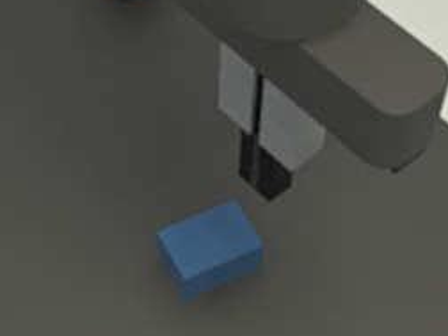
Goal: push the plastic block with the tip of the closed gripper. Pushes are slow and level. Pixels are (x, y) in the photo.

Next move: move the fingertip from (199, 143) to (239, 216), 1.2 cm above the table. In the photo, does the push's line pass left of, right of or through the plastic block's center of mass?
Right of it

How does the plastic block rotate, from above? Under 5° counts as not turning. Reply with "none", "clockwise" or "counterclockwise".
clockwise
